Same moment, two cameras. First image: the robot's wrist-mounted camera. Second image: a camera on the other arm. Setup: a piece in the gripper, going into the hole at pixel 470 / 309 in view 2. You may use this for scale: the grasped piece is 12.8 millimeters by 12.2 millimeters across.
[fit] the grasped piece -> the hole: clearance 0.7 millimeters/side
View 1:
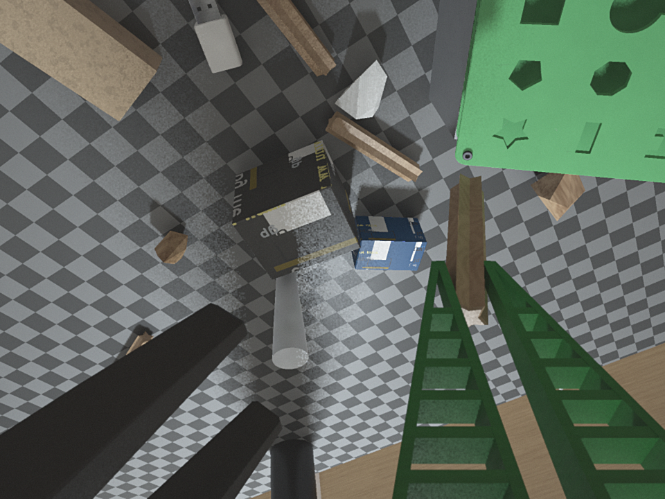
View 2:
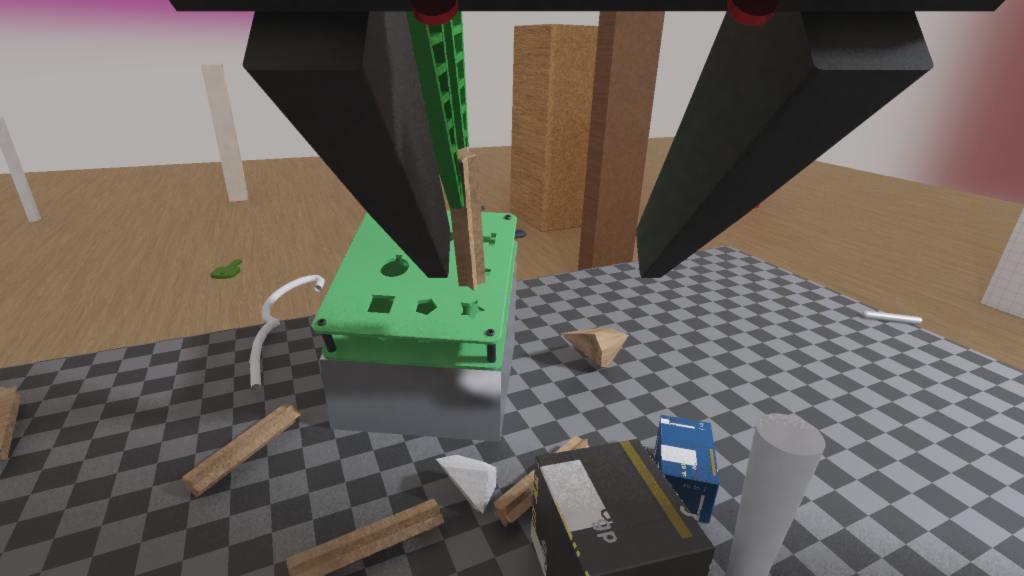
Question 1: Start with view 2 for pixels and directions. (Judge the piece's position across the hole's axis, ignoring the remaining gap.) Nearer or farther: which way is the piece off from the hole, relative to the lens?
Nearer

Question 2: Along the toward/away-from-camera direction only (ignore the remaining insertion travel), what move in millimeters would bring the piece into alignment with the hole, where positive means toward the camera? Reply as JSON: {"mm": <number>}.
{"mm": -17.9}

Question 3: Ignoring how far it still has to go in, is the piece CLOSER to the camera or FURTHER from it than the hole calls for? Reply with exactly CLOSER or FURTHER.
CLOSER

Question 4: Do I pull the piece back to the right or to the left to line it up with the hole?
left

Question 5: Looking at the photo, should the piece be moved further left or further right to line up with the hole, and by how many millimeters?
Further left, 1.4 mm
